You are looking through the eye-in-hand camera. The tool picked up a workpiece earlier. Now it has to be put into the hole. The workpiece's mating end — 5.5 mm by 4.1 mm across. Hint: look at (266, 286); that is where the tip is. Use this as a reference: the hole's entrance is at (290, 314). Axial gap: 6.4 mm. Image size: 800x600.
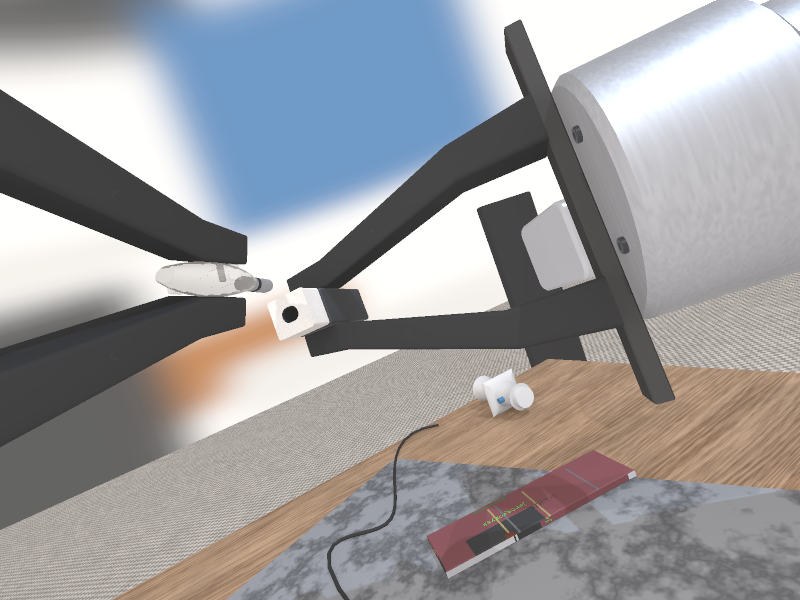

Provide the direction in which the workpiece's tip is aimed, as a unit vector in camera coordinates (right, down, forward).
[0.35, 0.03, 0.93]

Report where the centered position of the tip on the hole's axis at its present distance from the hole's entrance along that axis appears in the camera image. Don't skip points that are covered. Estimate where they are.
(278, 315)

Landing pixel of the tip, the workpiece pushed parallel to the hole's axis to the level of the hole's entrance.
(278, 286)

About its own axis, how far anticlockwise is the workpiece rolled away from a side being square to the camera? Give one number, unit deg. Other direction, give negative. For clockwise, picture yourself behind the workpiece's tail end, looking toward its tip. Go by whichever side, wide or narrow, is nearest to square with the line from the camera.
23

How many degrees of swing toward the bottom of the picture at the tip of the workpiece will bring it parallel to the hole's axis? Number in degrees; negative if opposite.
-3

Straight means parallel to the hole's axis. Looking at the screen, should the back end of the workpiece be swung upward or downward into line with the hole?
downward

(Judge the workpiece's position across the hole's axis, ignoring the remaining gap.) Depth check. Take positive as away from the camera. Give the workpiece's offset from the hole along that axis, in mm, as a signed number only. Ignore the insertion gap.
+4

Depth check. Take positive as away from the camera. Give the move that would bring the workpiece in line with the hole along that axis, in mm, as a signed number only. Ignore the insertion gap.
-4

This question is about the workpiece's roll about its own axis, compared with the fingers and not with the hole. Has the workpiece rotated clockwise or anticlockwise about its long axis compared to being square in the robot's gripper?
anticlockwise

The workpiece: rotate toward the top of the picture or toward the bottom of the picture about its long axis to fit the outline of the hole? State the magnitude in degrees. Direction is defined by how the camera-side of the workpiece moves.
up, 5°

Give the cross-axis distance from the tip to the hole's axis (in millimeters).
11 mm
